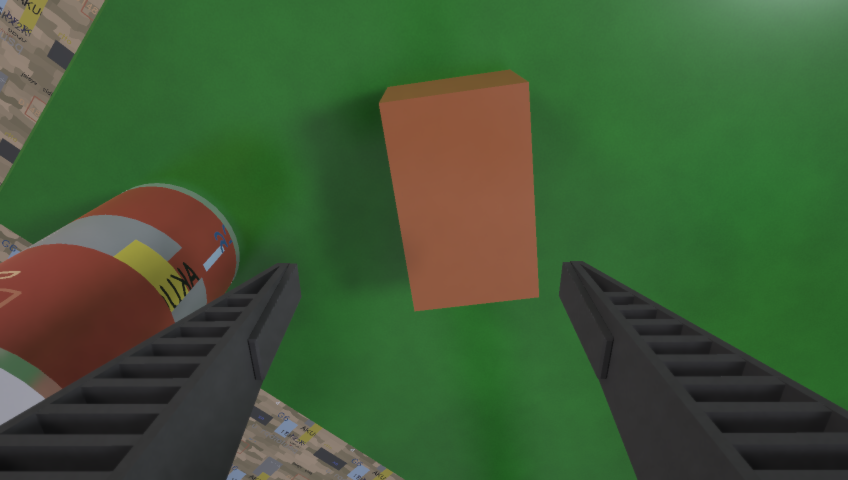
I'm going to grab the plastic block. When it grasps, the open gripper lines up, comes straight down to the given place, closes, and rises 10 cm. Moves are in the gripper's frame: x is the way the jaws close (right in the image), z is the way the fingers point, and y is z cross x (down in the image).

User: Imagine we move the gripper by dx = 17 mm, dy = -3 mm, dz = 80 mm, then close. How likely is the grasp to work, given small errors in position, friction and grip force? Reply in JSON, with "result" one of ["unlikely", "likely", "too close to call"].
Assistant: {"result": "likely"}

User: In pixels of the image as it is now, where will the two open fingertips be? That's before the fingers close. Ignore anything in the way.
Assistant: [383, 180] and [555, 179]

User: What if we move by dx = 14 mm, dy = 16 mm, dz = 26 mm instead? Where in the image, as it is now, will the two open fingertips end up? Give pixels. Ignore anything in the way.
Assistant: [363, 283] and [577, 282]

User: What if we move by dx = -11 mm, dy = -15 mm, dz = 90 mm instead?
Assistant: [319, 149] and [488, 147]

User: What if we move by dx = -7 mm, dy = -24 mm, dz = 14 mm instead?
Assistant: [276, 181] and [531, 179]

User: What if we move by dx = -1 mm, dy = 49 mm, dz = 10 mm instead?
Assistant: [320, 390] and [534, 389]

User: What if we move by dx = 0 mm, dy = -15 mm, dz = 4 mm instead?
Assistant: [296, 227] and [562, 225]

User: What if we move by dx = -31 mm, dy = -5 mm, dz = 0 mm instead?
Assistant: [184, 263] and [447, 262]

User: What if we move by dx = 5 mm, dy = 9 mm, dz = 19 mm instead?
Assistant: [333, 274] and [559, 273]

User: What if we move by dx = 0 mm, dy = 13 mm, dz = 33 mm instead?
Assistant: [326, 268] and [533, 267]
